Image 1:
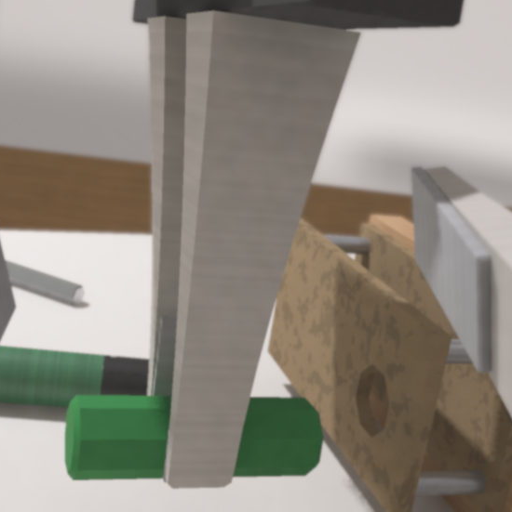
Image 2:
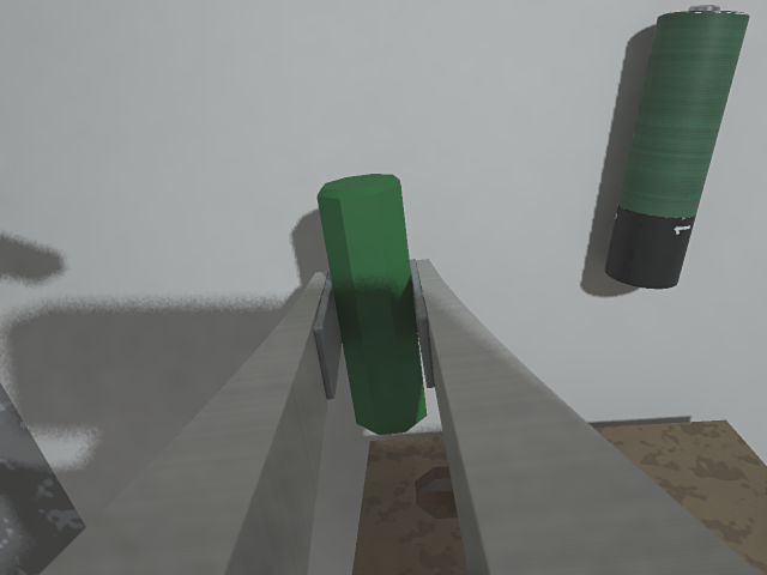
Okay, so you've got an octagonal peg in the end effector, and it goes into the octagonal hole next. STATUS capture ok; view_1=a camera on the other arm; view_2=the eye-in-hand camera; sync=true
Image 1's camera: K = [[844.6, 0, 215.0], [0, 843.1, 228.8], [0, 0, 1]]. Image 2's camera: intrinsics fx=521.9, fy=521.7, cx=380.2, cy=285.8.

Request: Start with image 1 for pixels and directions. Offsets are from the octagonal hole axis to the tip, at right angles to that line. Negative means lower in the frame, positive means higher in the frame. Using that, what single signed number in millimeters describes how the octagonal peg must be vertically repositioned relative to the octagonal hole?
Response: +7.4 mm
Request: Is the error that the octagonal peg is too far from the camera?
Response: No
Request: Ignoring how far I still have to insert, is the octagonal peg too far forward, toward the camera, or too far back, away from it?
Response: It's too far forward.
